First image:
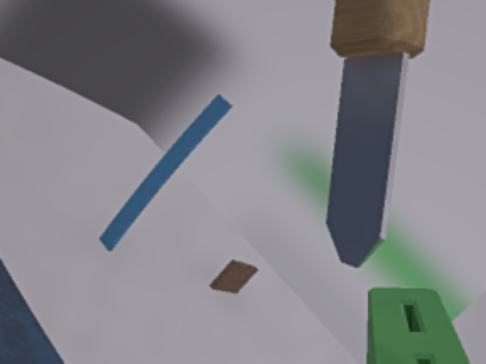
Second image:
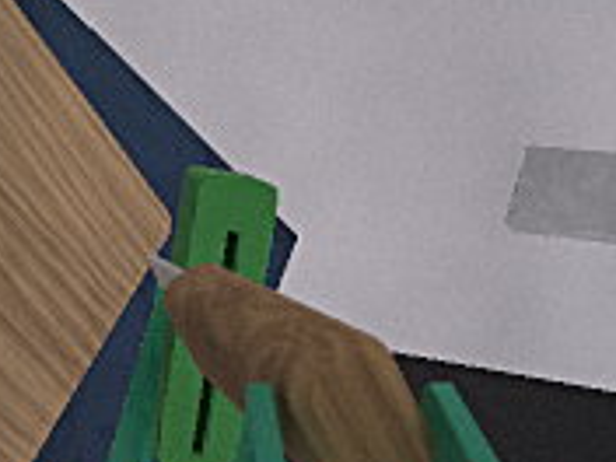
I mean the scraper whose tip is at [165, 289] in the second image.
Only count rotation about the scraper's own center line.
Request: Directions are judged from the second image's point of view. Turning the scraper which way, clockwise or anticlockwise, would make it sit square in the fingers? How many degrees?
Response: clockwise, 29°
